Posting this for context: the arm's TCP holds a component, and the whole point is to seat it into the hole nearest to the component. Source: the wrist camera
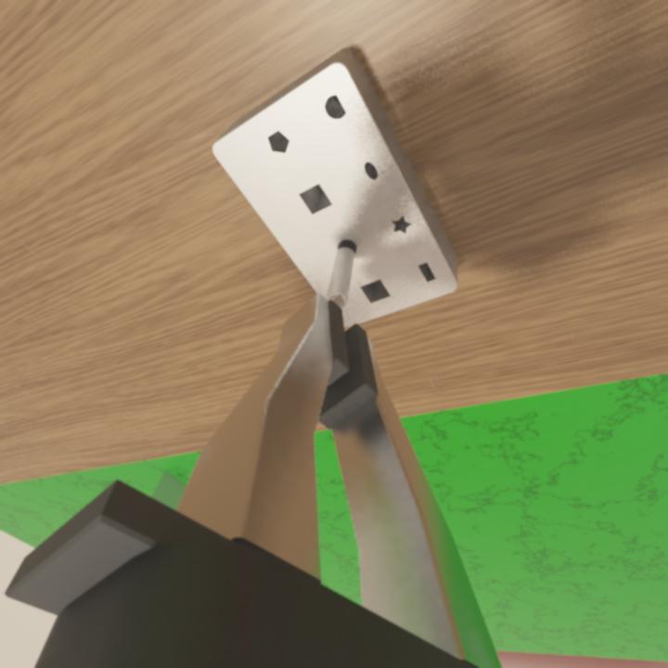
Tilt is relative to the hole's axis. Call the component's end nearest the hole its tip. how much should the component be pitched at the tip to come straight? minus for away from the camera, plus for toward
+3°
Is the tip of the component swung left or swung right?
It's swung left.
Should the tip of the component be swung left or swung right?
It should be swung right.
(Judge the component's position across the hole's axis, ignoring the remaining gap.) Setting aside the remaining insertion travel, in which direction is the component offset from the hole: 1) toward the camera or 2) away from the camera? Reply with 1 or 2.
2
